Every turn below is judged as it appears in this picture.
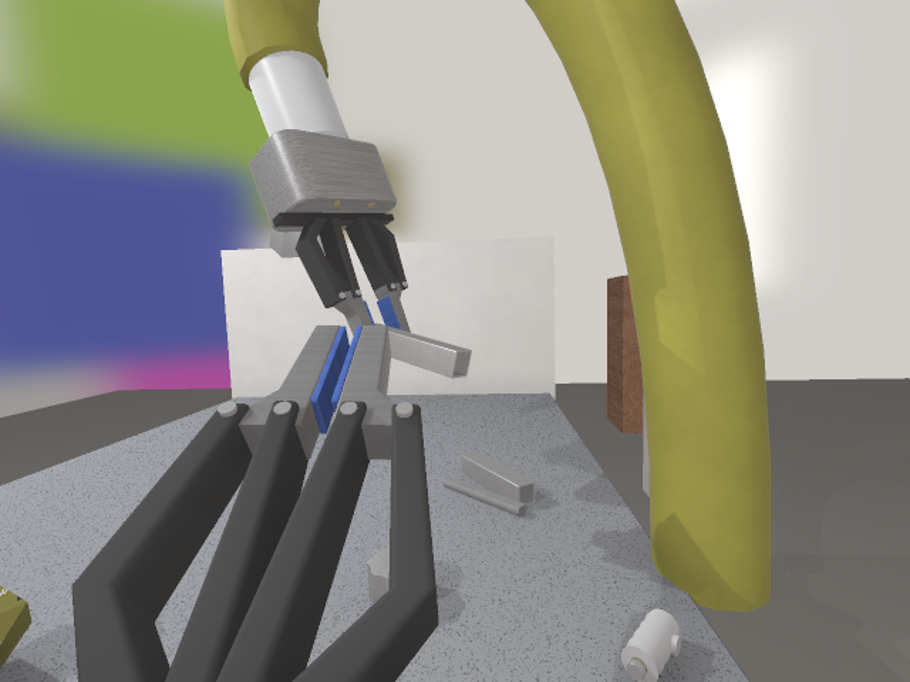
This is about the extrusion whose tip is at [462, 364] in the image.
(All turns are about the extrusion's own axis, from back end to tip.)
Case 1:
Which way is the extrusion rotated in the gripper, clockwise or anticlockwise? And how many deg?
14° clockwise
